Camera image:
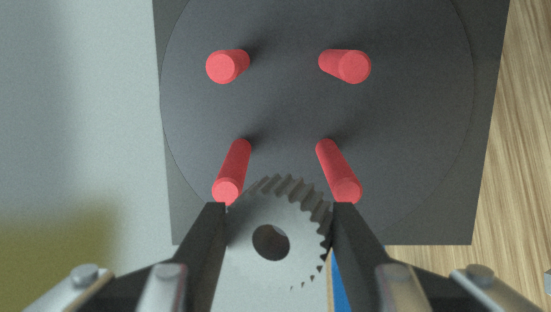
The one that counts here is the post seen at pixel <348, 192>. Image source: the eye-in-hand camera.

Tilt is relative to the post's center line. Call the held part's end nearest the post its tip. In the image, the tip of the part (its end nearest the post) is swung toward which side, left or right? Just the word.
right
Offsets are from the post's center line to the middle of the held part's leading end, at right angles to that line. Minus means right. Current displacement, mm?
22 mm
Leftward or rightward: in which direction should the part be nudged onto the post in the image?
Rightward
